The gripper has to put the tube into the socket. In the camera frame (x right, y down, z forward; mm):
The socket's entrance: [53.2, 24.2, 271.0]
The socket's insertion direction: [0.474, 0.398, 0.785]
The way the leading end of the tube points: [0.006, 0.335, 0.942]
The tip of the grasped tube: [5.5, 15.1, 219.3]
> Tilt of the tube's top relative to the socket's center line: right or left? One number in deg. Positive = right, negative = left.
28
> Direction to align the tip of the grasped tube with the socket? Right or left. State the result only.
right
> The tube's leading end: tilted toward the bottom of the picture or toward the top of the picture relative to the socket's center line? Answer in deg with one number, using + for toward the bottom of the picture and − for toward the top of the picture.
-7
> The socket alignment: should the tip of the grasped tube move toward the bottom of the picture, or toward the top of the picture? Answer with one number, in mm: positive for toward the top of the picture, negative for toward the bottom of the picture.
15
